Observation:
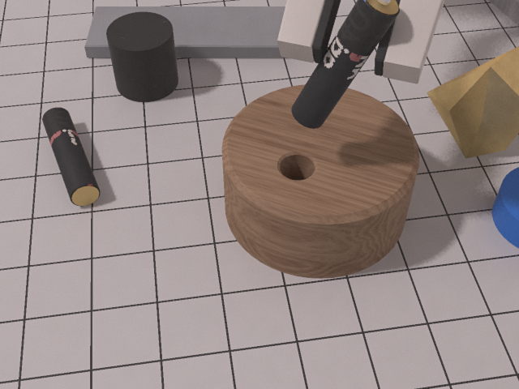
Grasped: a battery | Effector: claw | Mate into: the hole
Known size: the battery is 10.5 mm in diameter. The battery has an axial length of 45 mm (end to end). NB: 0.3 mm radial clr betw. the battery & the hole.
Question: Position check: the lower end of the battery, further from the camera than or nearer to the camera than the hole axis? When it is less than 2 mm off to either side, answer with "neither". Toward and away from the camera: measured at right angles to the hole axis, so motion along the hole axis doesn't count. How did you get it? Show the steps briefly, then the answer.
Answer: Bottom at (307, 115), hole at (297, 165)
Gap along the axis ≈ 18.3 mm
Pushed straight in, it lands at (304, 159)
Its miss has a component of 6.8 px further from the camera
Scale that way ≈ 2.3 px/mm
Offset = 6.8 / 2.3 = 3.0 mm
Final answer: Further
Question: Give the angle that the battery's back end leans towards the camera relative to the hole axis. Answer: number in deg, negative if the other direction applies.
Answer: 2
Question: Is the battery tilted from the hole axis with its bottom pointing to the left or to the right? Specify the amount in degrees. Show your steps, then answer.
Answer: Bottom at (307, 115)
30 mm back along its center line: (355, 41)
If it were straight, that would be at (313, 30)
The difference has a component of 42.9 px to the right
At about 3.83 px/mm, that's 42.9 / 3.83 = 11.2 mm
Its back end leans asin(11.2 / 30) = 22° that way, so its bottom points to the left
Final answer: Left, 22 degrees
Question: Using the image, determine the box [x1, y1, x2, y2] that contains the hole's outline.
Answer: [279, 153, 315, 178]
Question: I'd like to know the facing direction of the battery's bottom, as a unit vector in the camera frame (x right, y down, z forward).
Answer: [-0.37, 0.56, 0.74]
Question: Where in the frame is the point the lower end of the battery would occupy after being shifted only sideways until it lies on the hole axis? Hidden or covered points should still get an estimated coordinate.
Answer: (299, 122)
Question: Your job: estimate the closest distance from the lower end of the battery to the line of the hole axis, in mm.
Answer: 3.6 mm
